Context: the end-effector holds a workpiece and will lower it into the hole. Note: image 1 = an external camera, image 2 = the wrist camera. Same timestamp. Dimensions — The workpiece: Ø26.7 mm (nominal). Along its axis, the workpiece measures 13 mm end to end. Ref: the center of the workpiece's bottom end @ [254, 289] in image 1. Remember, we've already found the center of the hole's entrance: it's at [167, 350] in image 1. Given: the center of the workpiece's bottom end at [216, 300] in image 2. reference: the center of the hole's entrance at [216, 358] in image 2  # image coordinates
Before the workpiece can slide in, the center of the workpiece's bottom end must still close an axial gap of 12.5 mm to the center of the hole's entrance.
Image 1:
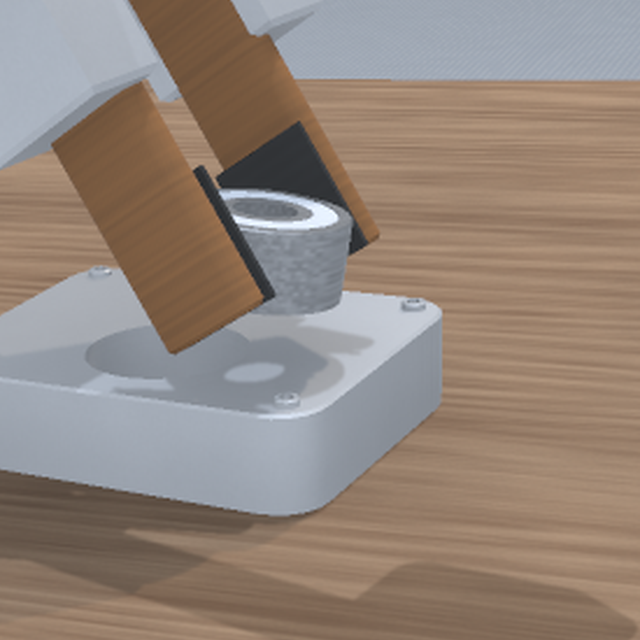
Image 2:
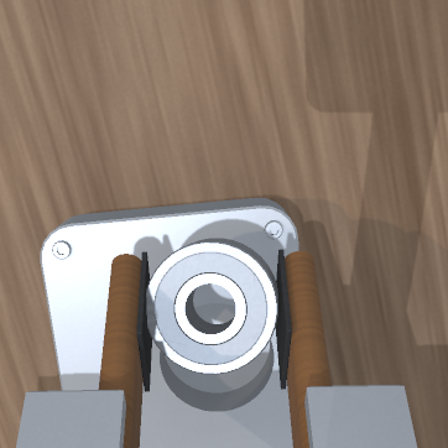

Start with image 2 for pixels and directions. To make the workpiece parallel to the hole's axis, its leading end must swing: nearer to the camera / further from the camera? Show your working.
Leading end at [216, 300]
10 mm back along its center line: [211, 307]
If it were straight, that would be at [217, 313]
The difference has a component of 5.7 px nearer to the camera
At about 4.81 px/mm, that's 5.7 / 4.81 = 1.2 mm
Its tail end leans asin(1.2 / 10) = 7° that way, so its leading end points further from the camera
So: nearer
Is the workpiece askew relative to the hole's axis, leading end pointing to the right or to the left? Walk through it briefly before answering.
Leading end at [216, 300]
10 mm back along its center line: [211, 307]
If it were straight, that would be at [217, 313]
The difference has a component of 5.2 px to the left
At about 4.97 px/mm, that's 5.2 / 4.97 = 1.0 mm
Its tail end leans asin(1.0 / 10) = 6° that way, so its leading end points to the right
So: right
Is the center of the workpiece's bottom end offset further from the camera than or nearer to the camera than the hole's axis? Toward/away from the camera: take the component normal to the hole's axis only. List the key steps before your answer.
Image 2: leading end at [216, 300], hole at [216, 358]
Image 1: leading end at [254, 289], hole at [167, 350]
Let g be the gap along the axis, d the offset away from image 2's camera, and s the offset to the right in image 2
s ≈ 0.3 mm
In image 2 it looks -12.4 mm out along the axis: 0.32 g + 0.95 d = -12.4
In image 1 it looks 8.5 mm out along the axis: 0.94 g + 0.18 d - 0.27 s = 8.5
Solving: g = 12.4 mm, d = -17.2 mm
So: nearer
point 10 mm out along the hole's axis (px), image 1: [163, 291]
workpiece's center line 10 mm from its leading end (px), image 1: [263, 226]
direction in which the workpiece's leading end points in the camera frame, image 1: [-0.07, 0.90, 0.43]
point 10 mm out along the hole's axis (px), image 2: [217, 372]
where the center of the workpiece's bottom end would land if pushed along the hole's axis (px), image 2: [216, 287]
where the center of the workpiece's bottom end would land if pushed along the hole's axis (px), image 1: [257, 365]
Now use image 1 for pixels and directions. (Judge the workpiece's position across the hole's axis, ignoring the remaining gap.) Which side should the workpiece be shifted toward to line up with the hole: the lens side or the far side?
the far side
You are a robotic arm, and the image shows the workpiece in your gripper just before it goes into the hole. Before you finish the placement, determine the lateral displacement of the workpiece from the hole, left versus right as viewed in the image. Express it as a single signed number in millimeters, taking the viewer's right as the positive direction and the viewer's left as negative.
+14.3 mm
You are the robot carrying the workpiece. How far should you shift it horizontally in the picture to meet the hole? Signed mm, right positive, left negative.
-14.3 mm
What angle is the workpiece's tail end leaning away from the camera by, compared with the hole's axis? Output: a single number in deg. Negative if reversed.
1
